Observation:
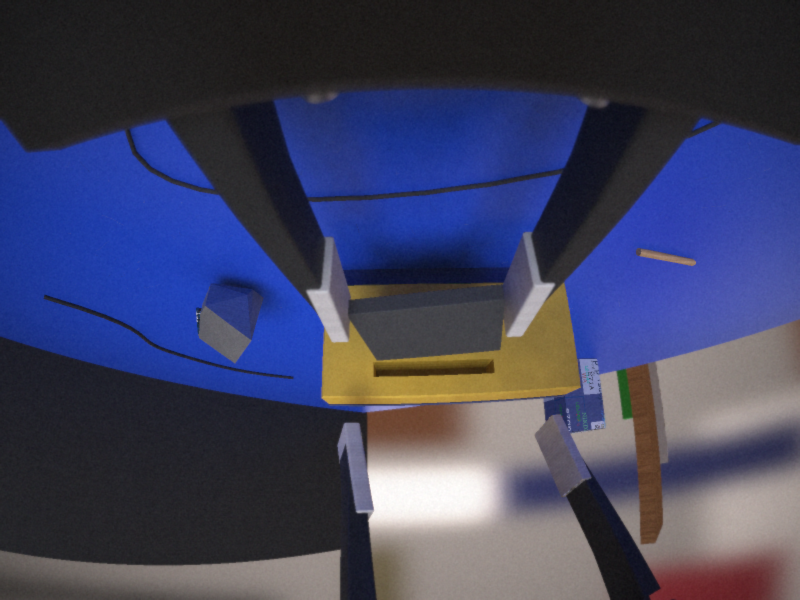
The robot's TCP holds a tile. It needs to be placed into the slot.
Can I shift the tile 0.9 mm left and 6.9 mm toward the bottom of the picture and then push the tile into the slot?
Not yet. Tilt the tile's tail end 11° right and 7° toward the bottom of the picture, pivoting on its leading end. Then make that move, and slide it straight in.
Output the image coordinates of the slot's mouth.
(434, 368)
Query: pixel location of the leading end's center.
(437, 349)
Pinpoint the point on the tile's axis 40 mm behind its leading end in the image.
(426, 308)
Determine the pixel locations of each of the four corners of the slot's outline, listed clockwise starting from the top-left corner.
(373, 362), (493, 358), (494, 373), (373, 376)
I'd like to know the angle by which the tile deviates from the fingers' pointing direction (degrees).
10°
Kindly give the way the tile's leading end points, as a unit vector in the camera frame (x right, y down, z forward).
[0.18, 0.50, 0.85]
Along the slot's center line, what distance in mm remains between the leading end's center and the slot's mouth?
Can't tell exactly from nearly end-on: about 0 to 20 mm. A side view would settle it.
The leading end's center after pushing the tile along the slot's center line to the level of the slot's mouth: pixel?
(436, 354)
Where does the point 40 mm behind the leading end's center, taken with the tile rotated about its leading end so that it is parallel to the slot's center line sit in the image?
(447, 321)
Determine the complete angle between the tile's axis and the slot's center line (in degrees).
13°
